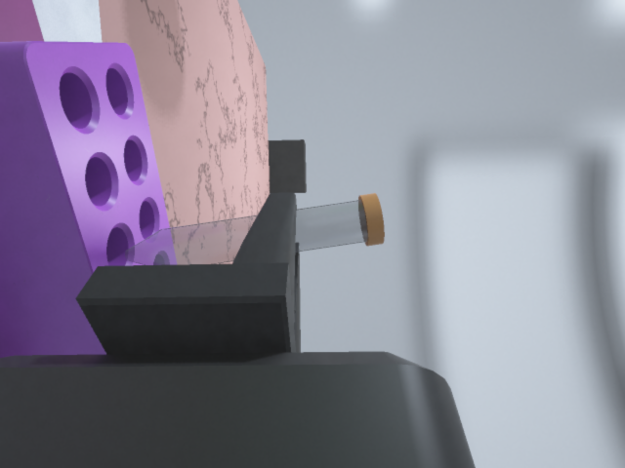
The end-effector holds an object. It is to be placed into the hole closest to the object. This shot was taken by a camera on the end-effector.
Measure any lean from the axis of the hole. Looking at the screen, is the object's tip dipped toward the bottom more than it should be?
Yes
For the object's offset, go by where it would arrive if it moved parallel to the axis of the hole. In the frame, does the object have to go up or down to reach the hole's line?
It has to go up in the frame.
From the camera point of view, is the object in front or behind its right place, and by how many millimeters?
Behind, 1.6 mm
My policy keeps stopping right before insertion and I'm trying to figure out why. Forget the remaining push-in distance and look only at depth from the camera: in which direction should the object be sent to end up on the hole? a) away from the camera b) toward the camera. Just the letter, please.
b
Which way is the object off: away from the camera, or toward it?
away
